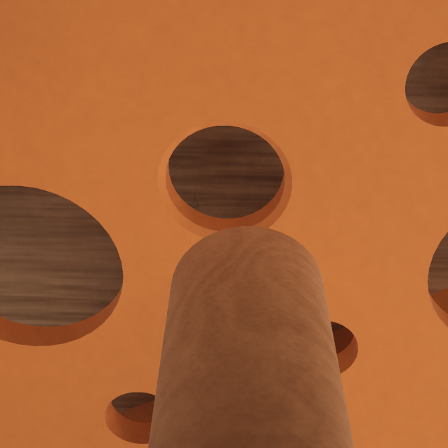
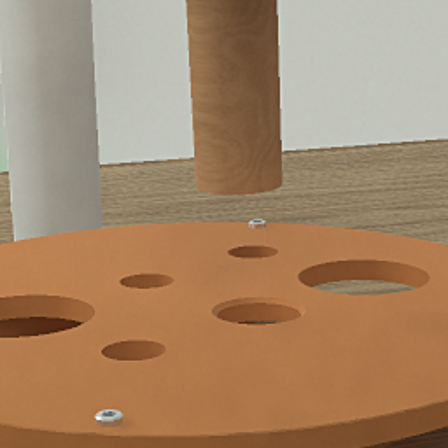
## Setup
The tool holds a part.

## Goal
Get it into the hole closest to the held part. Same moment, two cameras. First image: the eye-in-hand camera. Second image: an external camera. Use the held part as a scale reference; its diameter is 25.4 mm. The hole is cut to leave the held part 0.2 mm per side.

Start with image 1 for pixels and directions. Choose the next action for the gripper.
Move the part 5 mm left. Then push it straight in.

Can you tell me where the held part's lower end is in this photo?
[247, 292]

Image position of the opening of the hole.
[224, 183]

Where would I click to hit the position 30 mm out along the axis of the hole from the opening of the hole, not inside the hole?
[217, 262]

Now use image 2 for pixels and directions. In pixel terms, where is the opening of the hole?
[258, 310]

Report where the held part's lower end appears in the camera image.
[239, 184]

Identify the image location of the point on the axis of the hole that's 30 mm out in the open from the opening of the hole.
[257, 213]

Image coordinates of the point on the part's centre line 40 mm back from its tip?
[233, 44]

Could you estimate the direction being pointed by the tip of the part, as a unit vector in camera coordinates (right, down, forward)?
[0.03, 0.92, 0.40]

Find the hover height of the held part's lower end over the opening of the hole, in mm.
39 mm

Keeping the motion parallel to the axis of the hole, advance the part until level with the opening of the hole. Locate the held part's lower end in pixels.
[241, 312]

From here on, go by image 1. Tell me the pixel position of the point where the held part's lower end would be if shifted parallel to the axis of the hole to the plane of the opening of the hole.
[250, 183]

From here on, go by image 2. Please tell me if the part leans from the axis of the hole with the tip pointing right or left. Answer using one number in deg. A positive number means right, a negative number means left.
1

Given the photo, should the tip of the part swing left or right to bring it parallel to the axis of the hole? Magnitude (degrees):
left, 1 deg

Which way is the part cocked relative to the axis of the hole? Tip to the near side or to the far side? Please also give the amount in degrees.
far side, 2 deg

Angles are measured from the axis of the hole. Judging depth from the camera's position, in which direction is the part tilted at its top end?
Toward the camera's position
